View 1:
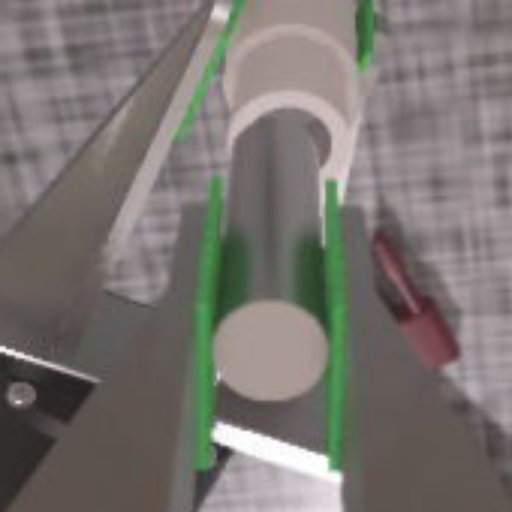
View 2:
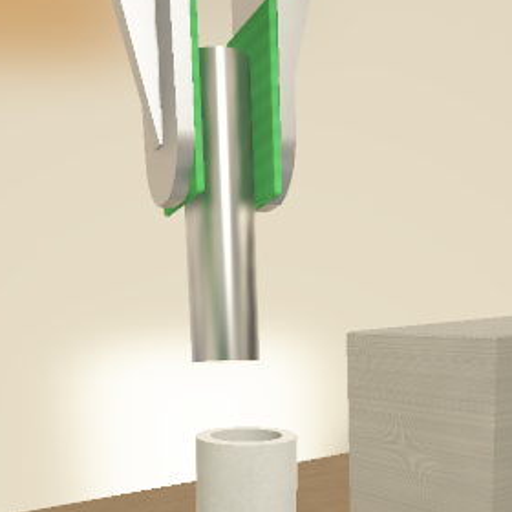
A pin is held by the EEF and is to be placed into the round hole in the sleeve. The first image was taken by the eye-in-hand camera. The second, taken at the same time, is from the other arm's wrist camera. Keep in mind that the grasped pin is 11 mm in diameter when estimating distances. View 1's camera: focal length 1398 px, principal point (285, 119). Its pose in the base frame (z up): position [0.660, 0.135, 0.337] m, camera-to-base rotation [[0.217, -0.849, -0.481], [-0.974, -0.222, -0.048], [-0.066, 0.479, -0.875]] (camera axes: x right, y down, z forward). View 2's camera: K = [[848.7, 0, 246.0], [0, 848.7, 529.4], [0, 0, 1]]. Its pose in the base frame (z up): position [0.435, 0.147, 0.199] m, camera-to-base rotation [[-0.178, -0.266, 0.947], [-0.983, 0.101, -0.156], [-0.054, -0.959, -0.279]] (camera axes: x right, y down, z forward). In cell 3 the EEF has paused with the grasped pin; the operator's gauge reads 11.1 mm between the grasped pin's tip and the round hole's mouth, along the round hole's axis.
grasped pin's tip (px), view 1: (274, 158)
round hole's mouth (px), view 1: (288, 144)
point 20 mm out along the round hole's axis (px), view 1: (285, 231)
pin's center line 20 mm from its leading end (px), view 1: (272, 231)
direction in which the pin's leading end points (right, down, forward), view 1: [0.00, -0.38, 0.93]
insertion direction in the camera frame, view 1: [0.02, -0.51, 0.86]
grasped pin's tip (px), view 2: (225, 362)
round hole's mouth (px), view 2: (246, 435)
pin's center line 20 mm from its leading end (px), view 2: (220, 232)
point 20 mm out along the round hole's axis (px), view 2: (246, 305)
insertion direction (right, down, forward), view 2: [0.00, 0.96, 0.29]
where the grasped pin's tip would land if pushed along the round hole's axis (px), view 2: (226, 430)
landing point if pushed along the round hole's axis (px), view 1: (276, 113)
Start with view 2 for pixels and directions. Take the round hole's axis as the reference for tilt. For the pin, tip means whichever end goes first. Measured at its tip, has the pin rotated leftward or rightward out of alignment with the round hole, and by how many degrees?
Rightward, 2°
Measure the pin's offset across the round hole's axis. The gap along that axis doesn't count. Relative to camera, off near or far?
Far
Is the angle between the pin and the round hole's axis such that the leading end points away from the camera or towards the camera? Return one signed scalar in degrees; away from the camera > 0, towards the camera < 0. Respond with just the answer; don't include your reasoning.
-8
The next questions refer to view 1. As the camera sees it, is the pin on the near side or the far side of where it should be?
the near side
